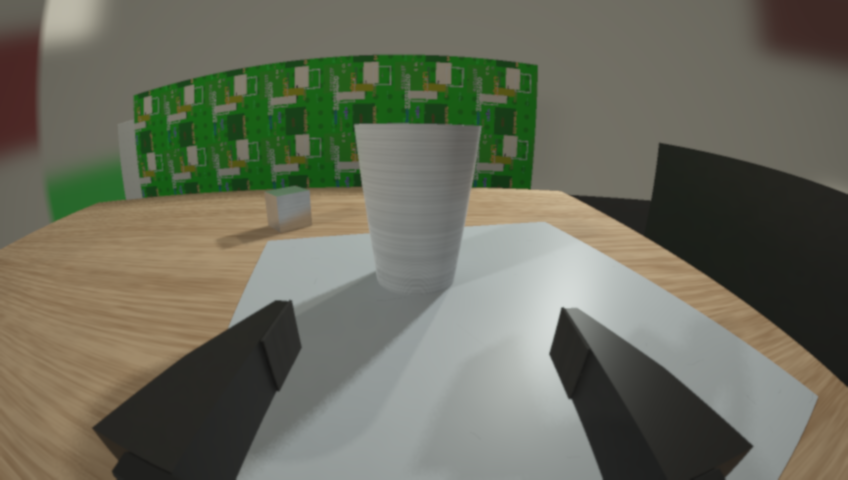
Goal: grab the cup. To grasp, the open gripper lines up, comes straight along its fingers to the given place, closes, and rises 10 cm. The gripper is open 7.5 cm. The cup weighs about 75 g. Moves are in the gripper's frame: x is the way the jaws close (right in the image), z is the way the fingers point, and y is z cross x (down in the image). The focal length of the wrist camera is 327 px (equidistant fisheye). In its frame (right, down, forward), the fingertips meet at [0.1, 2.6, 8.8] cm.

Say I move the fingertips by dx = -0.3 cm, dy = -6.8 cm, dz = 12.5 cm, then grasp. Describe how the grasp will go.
The fingers miss it, and close on air.
